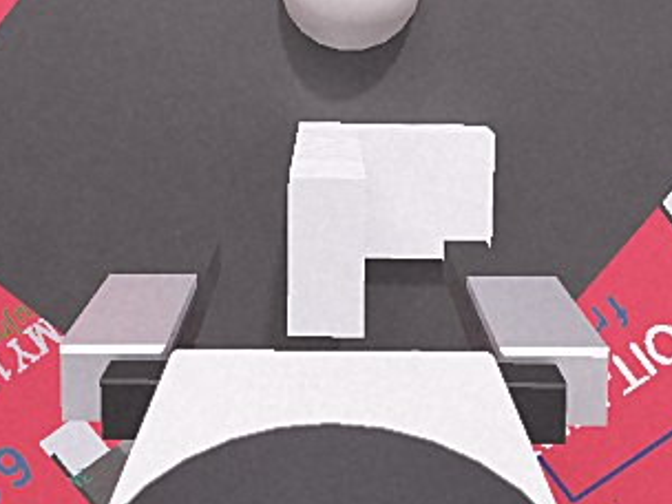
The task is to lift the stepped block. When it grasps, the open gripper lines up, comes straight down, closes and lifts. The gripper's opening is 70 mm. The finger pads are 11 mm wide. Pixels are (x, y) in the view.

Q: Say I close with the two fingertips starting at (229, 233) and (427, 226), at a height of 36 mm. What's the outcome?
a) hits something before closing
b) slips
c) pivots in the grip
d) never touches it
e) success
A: e
